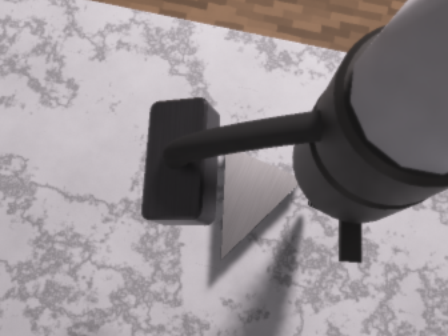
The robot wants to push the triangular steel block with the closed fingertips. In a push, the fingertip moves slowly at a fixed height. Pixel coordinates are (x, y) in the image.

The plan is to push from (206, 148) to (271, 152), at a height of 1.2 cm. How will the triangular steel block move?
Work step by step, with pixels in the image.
In the image, it goes mostly right.
The center of mass is at (249, 196).
The push's line passes above the center of mass.
Pushing right, above the center of mass, turns it clockwise.
Answer: It slides, and turns clockwise by about 45° (seen from above).
